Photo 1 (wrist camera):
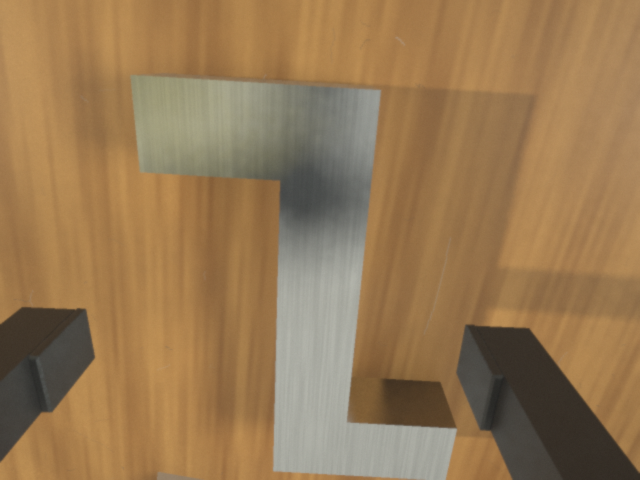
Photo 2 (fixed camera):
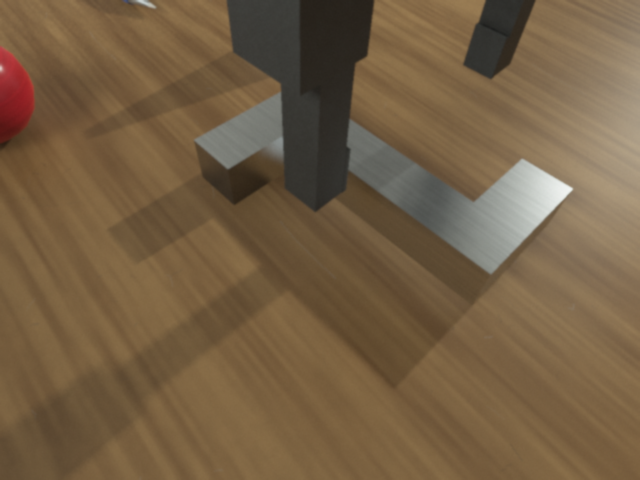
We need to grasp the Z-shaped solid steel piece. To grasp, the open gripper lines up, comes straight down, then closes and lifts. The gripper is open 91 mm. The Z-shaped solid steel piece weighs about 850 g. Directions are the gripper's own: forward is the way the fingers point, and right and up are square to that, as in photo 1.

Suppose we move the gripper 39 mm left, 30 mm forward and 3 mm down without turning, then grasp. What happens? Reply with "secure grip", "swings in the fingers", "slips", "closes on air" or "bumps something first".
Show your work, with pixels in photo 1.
Open fingertips: [18, 282] and [307, 294]
Their height above the table: 13 mm
Way in: a finger hits the Z-shaped solid steel piece at [356, 292].
Answer: bumps something first

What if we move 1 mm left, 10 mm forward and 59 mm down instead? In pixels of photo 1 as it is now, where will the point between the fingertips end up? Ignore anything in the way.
[277, 476]

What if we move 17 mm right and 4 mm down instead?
[343, 357]

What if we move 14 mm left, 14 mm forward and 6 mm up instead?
[230, 288]
